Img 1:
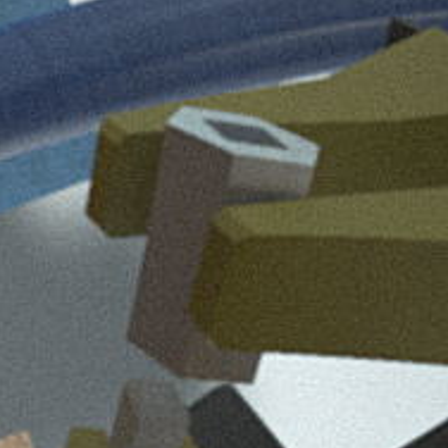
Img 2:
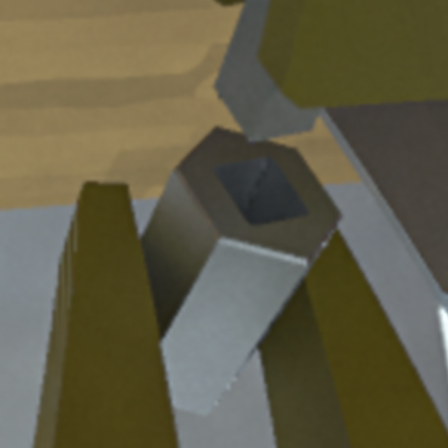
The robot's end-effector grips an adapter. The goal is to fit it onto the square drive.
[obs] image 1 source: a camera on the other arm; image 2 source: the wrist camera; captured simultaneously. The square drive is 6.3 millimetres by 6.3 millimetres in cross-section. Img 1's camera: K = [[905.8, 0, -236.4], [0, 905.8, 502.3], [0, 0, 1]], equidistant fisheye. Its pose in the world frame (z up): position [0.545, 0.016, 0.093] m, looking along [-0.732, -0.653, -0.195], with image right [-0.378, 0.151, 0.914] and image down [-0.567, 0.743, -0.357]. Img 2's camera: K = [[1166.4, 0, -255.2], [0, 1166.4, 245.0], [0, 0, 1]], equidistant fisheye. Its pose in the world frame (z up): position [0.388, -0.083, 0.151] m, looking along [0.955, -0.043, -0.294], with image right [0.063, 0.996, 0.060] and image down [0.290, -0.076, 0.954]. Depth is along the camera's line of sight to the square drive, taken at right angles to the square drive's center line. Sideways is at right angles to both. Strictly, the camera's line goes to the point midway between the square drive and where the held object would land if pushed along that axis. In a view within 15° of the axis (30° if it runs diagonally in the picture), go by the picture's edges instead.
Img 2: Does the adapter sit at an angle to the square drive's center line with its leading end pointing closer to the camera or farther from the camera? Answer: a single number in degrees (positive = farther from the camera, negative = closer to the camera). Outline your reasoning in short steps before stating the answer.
Leading end at (261, 190)
20 mm back along its center line: (181, 330)
If it were straight, that would be at (193, 327)
The difference has a component of 8.9 px closer to the camera
At about 8.09 px/mm, that's 8.9 / 8.09 = 1.1 mm
Its rear end leans asin(1.1 / 20) = 3° that way, so its leading end points farther from the camera
Answer: 3
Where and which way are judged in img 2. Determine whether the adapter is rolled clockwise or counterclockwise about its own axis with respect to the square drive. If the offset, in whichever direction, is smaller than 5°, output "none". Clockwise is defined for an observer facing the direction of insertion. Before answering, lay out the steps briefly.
Across its leading end, its midline runs from (218, 127) to (305, 258)
Matched to the square drive, that would run from (220, 127) to (304, 259)
So it's rolled about 1° clockwise
Answer: none
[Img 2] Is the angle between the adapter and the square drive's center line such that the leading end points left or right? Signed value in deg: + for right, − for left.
2
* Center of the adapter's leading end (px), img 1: (196, 347)
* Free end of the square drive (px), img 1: (159, 393)
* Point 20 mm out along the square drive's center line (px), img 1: (203, 230)
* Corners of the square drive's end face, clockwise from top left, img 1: (131, 377), (174, 379), (187, 409), (143, 407)
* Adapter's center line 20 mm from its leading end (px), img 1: (239, 164)
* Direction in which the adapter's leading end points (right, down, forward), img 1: [0.02, 0.76, 0.65]
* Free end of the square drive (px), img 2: (259, 115)
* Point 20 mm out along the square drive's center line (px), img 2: (189, 270)
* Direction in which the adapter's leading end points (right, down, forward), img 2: [0.06, -0.63, -0.77]
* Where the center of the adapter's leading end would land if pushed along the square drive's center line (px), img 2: (291, 125)
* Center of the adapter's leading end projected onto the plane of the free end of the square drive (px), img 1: (178, 406)
